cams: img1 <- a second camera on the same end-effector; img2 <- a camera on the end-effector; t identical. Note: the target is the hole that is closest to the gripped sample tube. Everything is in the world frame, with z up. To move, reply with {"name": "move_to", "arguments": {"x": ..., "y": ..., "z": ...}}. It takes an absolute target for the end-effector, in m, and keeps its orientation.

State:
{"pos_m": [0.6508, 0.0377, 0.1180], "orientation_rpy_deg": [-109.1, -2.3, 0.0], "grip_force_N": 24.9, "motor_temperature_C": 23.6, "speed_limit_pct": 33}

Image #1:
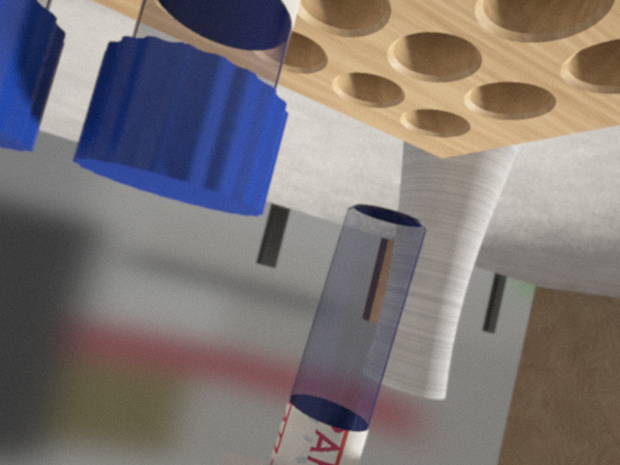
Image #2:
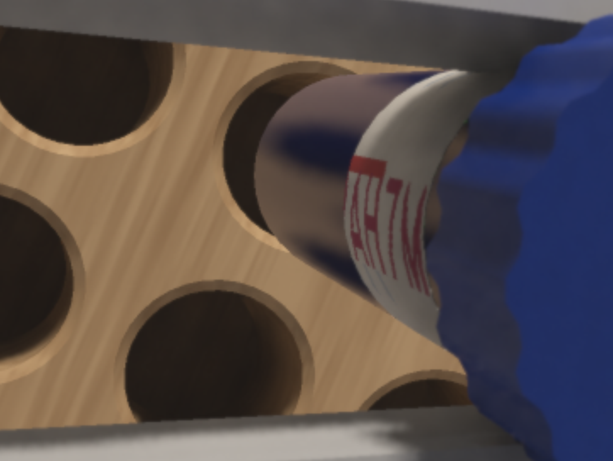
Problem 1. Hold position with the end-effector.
{"name": "move_to", "arguments": {"x": 0.6508, "y": 0.0377, "z": 0.1180}}
